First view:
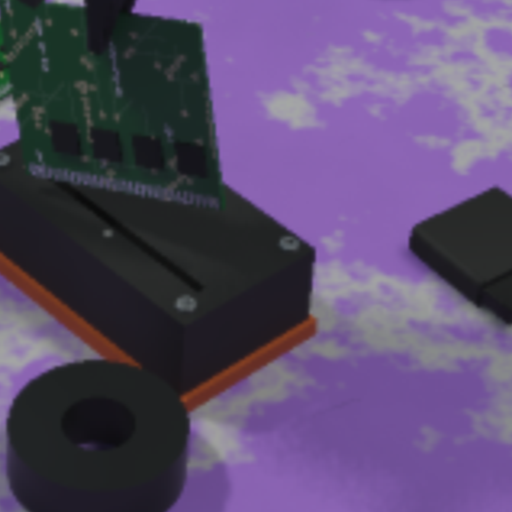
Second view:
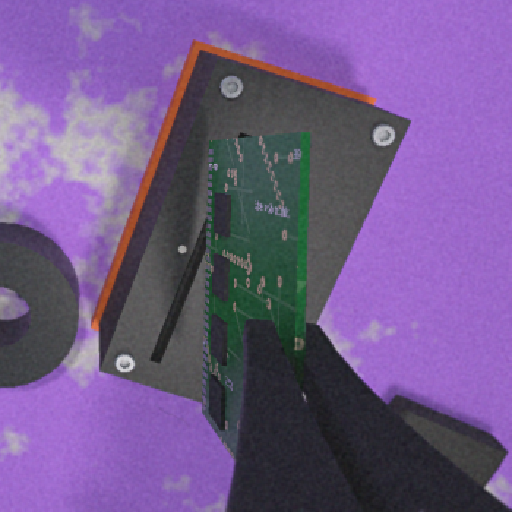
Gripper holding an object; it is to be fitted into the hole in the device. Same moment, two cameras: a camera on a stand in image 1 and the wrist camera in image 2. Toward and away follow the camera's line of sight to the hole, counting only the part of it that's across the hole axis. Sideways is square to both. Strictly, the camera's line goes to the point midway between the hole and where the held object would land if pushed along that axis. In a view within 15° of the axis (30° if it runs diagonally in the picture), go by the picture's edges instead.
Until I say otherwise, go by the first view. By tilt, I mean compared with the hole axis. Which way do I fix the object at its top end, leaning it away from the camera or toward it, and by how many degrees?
Toward the camera, 11°
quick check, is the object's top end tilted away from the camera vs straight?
yes
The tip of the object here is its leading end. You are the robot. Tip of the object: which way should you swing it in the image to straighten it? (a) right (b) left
b
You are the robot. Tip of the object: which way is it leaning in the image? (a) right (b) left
a
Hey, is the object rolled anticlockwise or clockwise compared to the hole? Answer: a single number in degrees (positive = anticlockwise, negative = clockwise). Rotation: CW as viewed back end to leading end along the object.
16
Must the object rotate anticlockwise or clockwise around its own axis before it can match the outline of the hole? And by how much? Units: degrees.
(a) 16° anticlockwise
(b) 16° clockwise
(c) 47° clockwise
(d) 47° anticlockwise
b
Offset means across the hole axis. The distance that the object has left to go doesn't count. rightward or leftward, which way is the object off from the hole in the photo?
rightward
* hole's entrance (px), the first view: [120, 228]
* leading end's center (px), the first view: [123, 191]
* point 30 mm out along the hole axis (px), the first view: [123, 144]
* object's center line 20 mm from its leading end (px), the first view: [113, 127]
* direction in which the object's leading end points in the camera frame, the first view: [0.12, 0.90, 0.41]
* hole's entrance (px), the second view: [198, 253]
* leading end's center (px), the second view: [208, 276]
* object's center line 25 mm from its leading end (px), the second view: [240, 298]
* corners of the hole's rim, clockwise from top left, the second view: [240, 131], [252, 135], [160, 364], [149, 360]
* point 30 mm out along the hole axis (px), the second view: [219, 306]
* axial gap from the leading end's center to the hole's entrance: 13.2 mm
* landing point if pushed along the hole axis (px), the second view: [199, 255]
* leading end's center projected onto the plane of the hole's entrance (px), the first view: [122, 227]
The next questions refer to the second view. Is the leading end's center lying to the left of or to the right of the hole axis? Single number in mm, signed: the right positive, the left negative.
0.2
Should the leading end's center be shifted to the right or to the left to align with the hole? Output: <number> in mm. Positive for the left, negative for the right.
0.2
